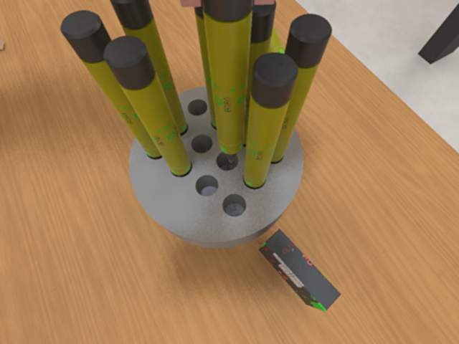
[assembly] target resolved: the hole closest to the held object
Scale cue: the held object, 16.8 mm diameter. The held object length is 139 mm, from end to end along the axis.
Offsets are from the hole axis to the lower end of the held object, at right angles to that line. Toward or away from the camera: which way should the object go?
Away from the camera

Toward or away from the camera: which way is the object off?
Toward the camera

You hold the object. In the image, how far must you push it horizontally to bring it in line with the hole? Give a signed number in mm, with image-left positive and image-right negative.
+3 mm
